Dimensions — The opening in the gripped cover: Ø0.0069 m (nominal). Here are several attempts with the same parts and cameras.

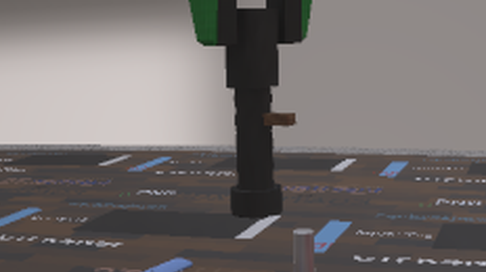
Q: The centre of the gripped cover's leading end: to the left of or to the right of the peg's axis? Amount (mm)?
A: left, 15 mm
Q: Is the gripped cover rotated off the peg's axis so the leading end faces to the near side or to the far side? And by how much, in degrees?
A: 0 deg
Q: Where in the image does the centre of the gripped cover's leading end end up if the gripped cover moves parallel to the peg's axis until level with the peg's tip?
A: (257,214)

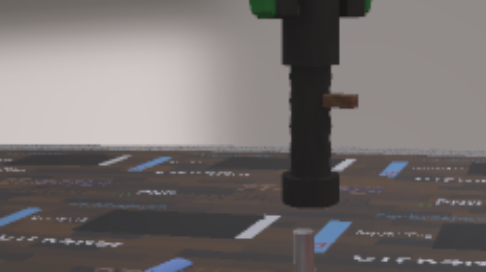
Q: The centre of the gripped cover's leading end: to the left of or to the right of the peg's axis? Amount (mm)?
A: right, 3 mm
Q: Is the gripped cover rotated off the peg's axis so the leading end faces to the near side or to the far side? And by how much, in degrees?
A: far side, 2 deg
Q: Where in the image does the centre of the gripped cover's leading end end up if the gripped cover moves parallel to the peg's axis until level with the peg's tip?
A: (311,229)
